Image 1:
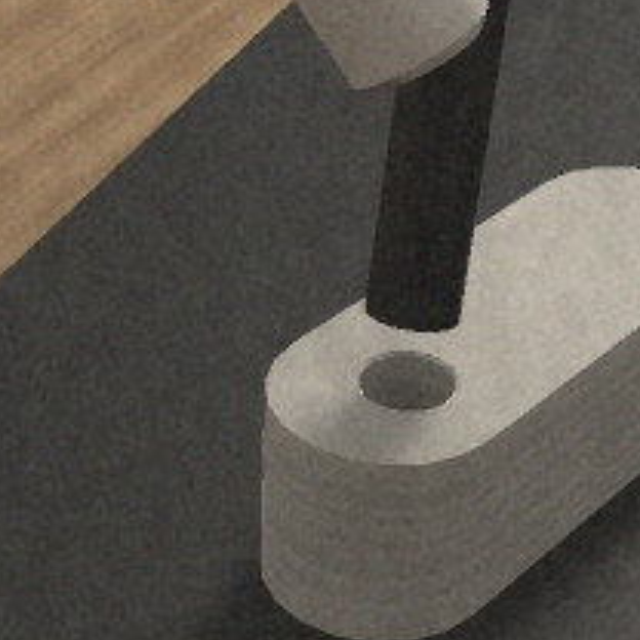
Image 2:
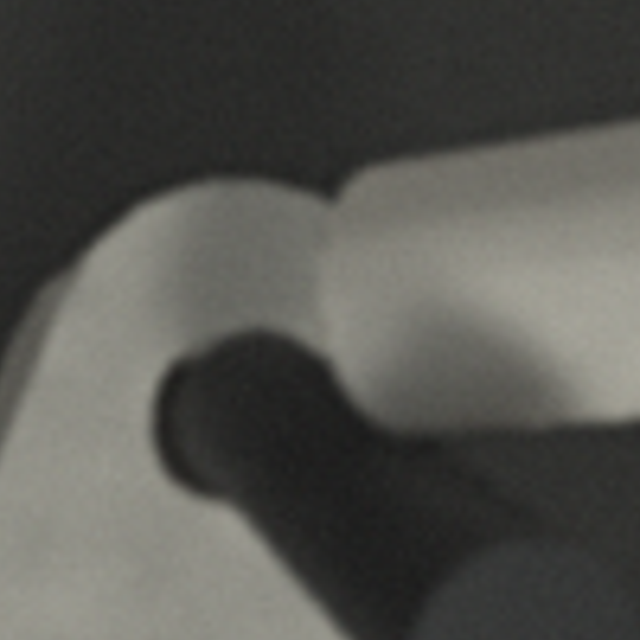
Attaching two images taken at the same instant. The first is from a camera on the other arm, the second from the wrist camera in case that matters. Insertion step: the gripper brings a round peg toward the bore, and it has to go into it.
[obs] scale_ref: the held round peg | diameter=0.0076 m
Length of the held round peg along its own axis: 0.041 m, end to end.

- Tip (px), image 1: [412, 314]
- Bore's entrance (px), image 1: [407, 380]
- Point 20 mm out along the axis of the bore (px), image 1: [422, 164]
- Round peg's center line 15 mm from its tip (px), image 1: [439, 132]
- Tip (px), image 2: [257, 410]
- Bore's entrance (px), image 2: [228, 419]
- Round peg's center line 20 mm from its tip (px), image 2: [362, 507]
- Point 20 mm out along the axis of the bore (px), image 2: [332, 387]
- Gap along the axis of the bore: 6.3 mm
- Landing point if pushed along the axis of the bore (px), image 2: [228, 419]
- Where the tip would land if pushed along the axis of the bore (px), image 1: [407, 380]
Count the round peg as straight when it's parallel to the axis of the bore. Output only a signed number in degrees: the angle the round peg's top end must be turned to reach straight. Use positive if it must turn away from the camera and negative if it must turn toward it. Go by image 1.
-14
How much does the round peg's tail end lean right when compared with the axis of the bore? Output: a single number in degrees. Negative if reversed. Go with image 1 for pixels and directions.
4
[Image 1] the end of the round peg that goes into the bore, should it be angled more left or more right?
right
